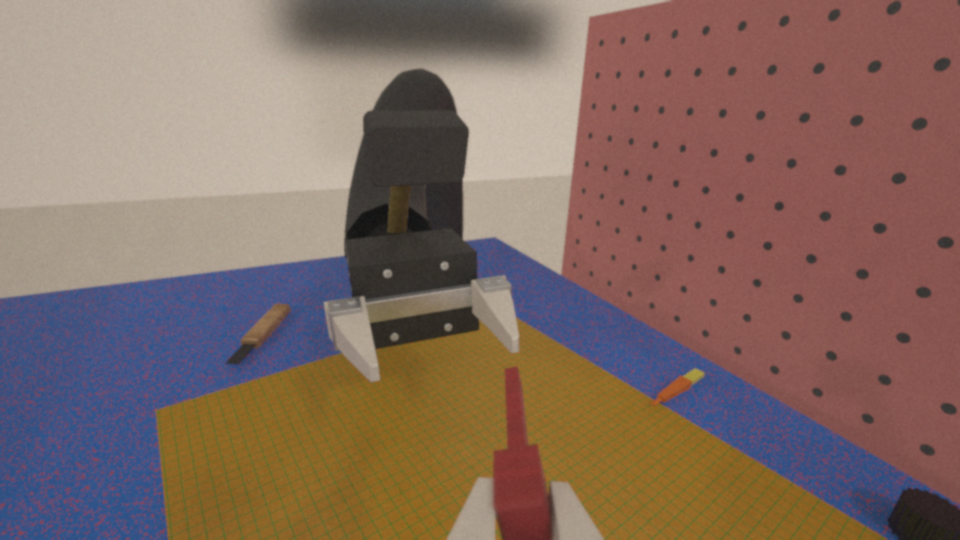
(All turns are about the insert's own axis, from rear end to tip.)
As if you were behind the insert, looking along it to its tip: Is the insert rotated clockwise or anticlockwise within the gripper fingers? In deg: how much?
14.9° anticlockwise

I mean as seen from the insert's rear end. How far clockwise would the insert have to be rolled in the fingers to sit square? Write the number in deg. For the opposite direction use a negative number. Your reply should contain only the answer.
14.9

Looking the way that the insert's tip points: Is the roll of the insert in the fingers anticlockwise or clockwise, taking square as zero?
anticlockwise
